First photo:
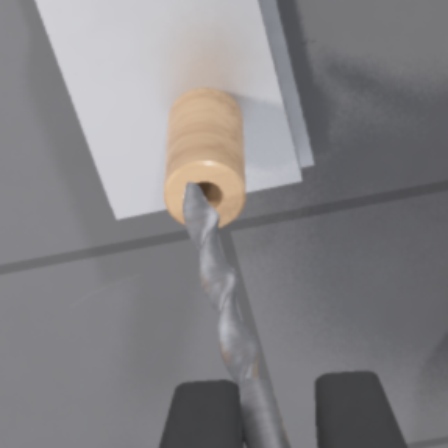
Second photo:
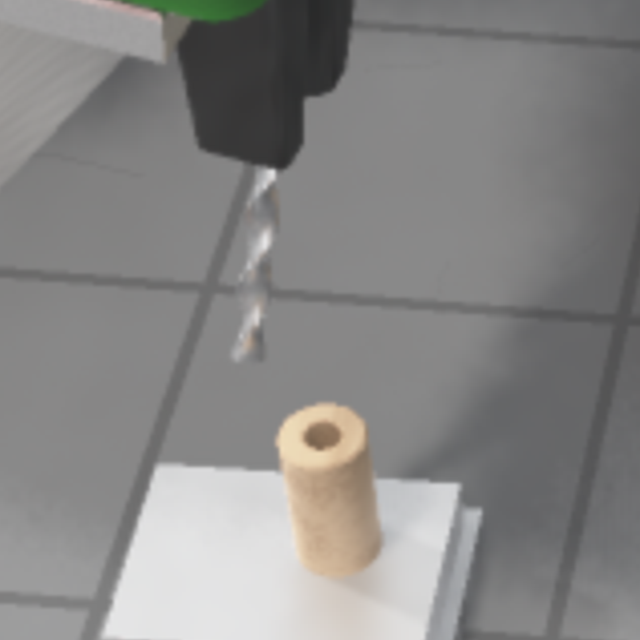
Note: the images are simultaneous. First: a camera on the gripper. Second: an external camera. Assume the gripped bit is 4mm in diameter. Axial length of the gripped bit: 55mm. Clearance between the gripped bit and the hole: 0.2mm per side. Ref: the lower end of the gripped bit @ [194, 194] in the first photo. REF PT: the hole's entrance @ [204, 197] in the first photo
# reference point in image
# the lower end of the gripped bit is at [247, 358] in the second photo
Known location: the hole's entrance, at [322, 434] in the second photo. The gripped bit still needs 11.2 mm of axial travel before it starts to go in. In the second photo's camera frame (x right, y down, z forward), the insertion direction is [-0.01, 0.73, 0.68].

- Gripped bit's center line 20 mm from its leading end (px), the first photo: [230, 315]
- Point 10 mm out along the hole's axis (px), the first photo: [204, 243]
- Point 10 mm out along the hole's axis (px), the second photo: [313, 375]
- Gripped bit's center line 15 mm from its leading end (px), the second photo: [257, 254]
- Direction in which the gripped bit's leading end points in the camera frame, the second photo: [-0.18, 0.81, 0.56]
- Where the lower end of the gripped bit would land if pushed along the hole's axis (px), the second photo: [258, 424]
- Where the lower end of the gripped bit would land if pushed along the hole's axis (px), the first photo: [196, 144]
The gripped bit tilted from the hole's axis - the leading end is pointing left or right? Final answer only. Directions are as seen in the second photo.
Left
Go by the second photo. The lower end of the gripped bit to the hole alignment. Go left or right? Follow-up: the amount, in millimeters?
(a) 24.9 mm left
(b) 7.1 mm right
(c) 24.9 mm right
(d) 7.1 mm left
b
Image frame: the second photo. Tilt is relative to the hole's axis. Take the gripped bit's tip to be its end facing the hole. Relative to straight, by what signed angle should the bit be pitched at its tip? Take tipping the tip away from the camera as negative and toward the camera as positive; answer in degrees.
-5.9°
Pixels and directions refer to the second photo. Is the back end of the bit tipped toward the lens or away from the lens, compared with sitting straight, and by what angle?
Away from the lens, 5.9°
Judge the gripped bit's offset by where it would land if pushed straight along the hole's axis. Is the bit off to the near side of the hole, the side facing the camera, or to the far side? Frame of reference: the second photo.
far
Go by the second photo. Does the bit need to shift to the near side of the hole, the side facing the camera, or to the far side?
near
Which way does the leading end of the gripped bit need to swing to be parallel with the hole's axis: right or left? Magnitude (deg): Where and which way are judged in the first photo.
11.3° right
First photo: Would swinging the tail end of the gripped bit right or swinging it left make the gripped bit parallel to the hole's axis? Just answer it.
Left
